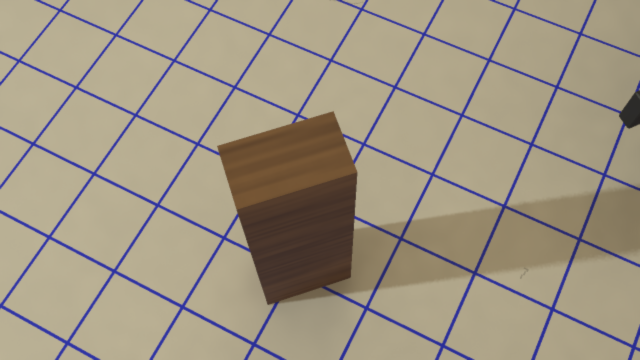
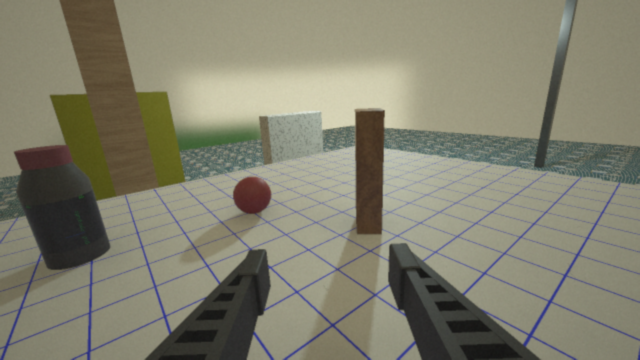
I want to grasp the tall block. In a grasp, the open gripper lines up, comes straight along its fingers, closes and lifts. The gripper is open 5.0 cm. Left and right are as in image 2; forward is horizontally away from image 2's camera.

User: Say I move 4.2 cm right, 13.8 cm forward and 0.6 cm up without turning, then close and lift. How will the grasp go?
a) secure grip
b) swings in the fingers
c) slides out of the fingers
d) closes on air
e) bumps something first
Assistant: a
